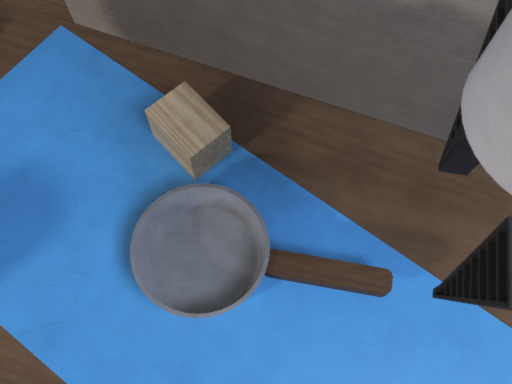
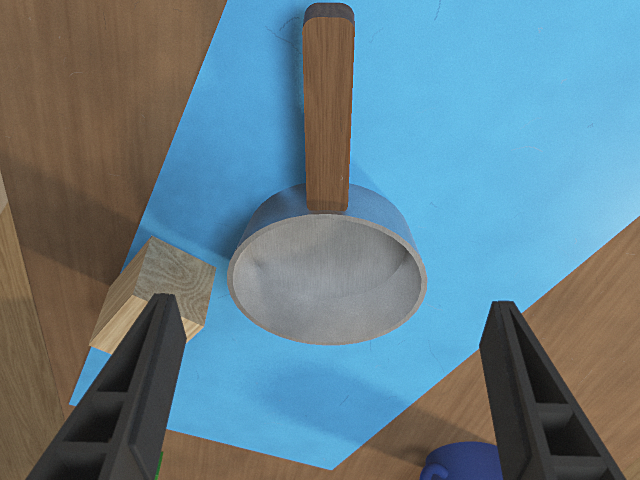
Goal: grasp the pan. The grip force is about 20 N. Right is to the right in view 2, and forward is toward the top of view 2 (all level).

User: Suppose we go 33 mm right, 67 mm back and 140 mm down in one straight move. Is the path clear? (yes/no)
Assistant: yes
